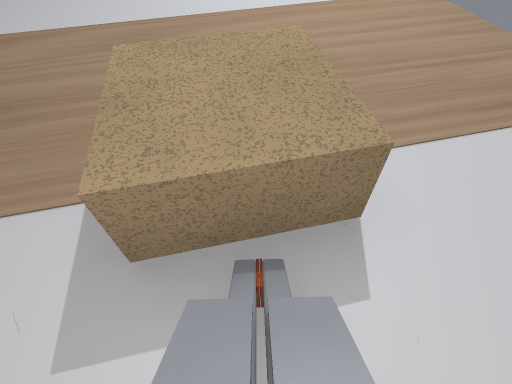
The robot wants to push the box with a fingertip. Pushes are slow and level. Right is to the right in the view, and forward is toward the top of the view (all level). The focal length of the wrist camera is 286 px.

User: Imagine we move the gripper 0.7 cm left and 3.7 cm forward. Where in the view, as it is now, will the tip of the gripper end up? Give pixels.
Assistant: (246, 204)

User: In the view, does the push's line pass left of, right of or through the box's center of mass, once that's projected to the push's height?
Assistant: Through it

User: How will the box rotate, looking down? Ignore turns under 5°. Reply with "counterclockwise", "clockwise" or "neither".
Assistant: neither
